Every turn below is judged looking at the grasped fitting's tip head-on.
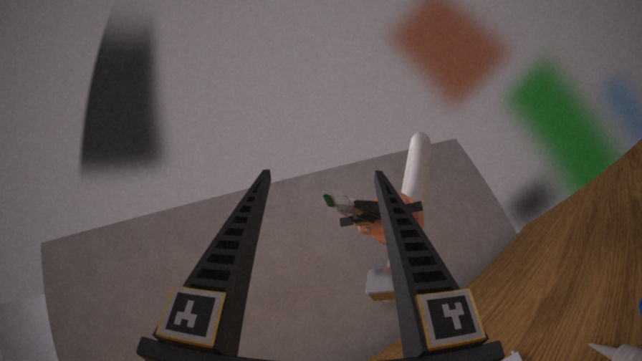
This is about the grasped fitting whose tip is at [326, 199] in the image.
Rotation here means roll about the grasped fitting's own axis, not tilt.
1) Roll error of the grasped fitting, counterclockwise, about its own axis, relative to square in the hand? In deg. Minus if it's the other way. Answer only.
20
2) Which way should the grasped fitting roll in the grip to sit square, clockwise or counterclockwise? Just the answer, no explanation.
Clockwise
